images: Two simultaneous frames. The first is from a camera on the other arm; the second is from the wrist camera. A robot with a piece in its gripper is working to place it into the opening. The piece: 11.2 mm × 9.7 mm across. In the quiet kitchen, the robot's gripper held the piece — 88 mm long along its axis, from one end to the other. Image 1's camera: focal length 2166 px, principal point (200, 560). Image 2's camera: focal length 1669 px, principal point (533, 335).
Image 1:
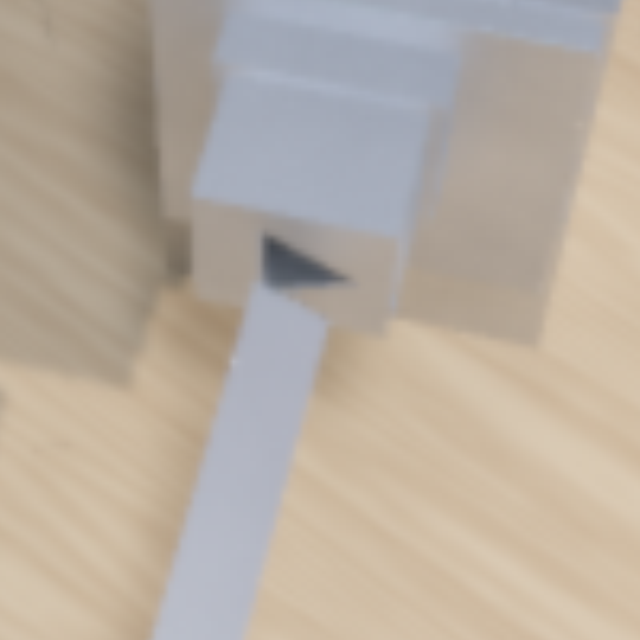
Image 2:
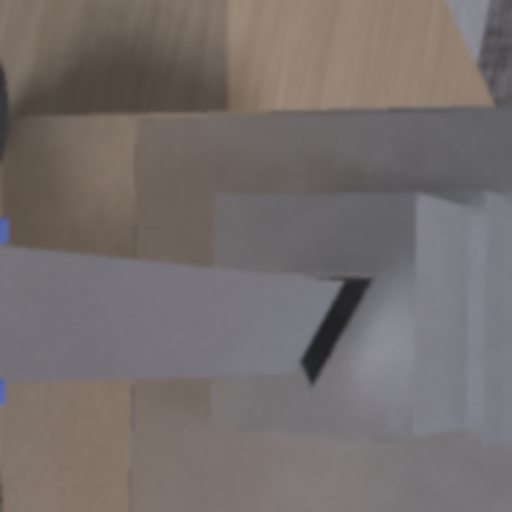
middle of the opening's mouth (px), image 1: (291, 269)
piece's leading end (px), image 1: (280, 307)
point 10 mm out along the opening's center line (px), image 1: (273, 335)
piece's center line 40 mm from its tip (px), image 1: (201, 590)
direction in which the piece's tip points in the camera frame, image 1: [0.25, -0.88, 0.40]
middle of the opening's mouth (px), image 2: (312, 313)
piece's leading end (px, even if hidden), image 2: (295, 312)
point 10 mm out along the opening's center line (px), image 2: (274, 311)
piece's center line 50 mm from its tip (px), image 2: (35, 298)
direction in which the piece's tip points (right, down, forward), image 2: [0.26, 0.01, 0.97]
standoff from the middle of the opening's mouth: 6.2 mm
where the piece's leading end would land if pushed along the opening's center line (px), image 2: (318, 313)
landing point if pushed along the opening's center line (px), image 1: (291, 266)

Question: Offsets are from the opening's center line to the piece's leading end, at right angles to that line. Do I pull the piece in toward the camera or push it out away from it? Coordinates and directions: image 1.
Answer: Push it out away from the camera, 0.7 mm.

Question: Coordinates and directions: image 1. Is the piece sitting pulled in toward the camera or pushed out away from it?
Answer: Pulled in toward the camera, 0.7 mm.

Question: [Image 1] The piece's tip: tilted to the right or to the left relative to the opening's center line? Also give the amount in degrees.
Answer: 0°

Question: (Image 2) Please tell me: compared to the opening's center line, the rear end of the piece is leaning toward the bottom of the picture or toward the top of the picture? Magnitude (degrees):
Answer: 0°

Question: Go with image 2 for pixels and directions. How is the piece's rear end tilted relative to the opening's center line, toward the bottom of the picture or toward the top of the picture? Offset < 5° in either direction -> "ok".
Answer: ok
